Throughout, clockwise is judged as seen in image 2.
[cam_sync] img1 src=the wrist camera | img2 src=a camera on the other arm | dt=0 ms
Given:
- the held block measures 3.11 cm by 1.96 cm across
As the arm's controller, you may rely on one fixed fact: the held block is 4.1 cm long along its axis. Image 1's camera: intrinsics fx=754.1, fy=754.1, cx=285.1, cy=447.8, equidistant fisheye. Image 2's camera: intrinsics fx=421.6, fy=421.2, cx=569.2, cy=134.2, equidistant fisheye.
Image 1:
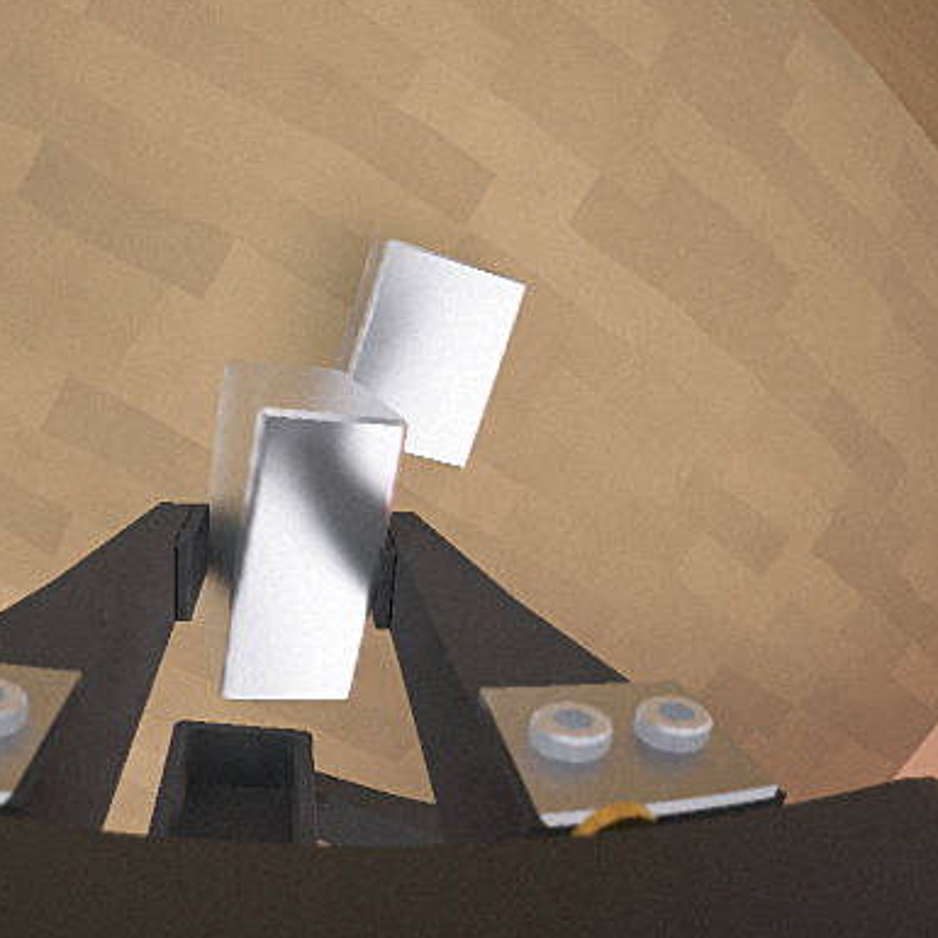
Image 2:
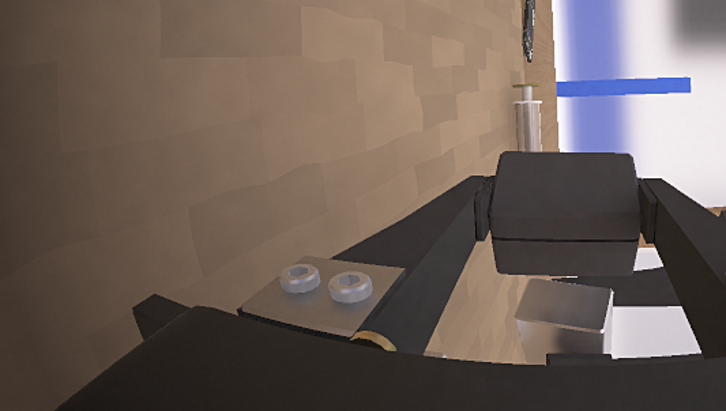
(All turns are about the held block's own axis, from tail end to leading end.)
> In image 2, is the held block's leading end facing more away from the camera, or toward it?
Toward

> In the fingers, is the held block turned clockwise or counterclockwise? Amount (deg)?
13.2 degrees clockwise
